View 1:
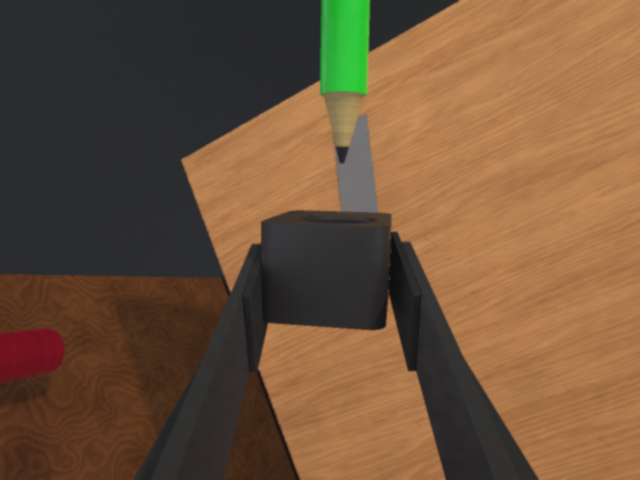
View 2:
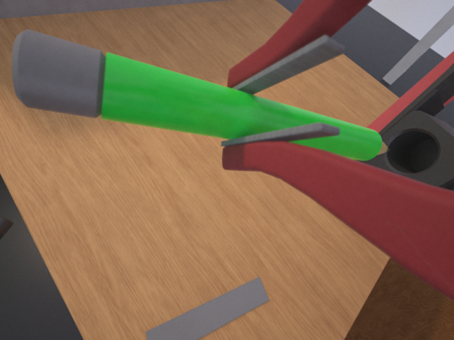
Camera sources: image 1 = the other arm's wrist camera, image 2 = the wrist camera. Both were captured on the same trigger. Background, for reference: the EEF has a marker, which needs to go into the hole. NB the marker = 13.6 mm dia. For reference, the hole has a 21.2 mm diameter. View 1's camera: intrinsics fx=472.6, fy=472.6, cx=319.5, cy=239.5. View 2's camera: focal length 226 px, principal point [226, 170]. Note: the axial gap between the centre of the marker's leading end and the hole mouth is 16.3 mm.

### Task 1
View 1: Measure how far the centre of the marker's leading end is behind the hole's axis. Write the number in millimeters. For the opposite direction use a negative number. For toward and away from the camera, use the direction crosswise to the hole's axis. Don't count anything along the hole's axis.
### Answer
2.0

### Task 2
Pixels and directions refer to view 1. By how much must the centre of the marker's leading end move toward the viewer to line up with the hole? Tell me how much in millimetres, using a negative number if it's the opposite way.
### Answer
2.0

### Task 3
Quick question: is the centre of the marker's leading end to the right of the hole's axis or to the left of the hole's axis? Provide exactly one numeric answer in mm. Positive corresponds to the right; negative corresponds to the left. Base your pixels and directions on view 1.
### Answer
0.9

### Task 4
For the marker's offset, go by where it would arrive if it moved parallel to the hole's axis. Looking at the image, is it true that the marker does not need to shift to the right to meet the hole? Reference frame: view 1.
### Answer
Yes
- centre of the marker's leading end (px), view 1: [341, 163]
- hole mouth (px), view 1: [337, 219]
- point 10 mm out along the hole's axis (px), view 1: [338, 185]
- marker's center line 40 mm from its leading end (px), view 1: [345, 20]
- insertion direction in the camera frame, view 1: [-0.02, 0.99, 0.14]
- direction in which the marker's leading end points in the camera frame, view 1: [-0.02, 0.99, 0.14]
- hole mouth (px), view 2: [409, 152]
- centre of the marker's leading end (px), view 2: [388, 150]
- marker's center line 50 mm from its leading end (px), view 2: [317, 134]
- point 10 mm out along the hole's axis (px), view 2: [399, 149]
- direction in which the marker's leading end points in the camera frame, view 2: [0.86, 0.07, 0.50]
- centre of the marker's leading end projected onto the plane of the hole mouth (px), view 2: [404, 153]
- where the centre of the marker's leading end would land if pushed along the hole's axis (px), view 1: [340, 218]

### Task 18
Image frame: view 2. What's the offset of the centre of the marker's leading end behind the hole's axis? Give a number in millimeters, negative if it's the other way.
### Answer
1.7

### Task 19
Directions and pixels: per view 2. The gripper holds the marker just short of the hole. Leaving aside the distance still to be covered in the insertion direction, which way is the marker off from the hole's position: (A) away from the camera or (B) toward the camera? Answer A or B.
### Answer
A
